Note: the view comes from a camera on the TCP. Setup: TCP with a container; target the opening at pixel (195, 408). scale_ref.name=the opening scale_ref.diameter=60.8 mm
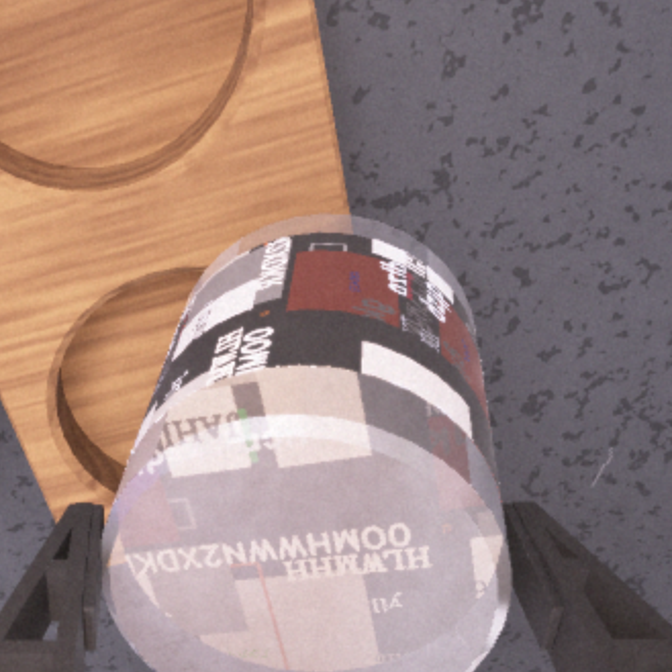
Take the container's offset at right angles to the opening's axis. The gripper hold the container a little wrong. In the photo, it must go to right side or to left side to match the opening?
Left side
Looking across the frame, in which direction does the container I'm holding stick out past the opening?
To the right.
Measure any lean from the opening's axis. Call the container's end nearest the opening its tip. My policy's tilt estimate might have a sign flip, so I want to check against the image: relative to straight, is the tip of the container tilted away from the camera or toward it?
The tip is tilted away from the camera.
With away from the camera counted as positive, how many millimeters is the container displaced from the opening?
-11 mm
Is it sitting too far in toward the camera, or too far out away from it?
Too far in toward the camera
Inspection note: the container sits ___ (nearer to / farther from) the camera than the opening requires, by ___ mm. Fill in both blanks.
Nearer to, 11 mm
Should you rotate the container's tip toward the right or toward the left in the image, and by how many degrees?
Toward the left, 10.0°
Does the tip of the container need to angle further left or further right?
Further left
